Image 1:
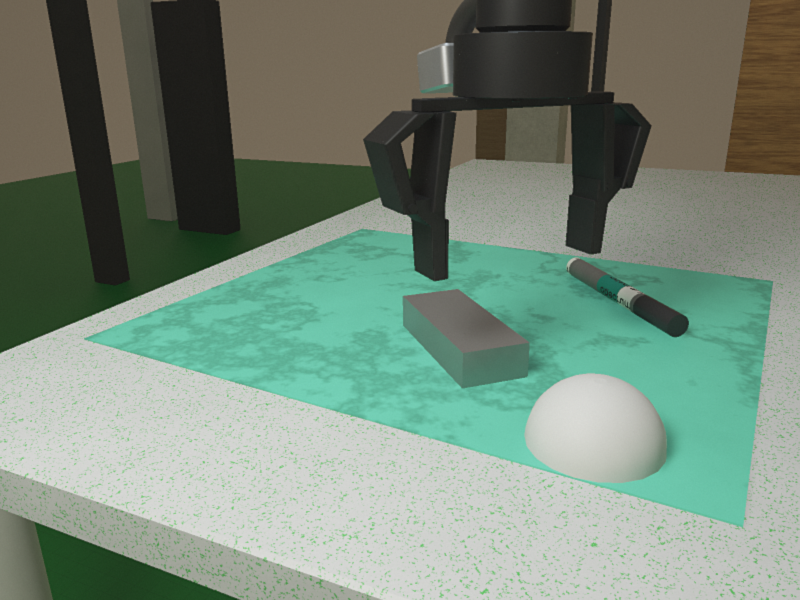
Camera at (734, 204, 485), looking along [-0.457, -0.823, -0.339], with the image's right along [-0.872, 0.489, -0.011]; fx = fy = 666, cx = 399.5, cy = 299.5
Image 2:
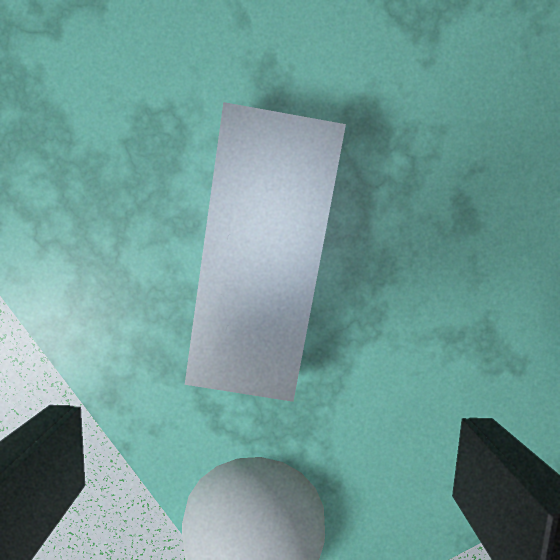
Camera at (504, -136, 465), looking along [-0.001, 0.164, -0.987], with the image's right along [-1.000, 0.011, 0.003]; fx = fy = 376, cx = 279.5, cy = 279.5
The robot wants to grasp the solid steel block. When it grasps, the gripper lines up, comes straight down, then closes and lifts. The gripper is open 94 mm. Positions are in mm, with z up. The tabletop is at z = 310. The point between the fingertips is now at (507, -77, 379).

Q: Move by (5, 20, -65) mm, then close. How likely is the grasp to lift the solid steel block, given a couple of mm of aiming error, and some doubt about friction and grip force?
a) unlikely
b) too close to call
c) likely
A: a
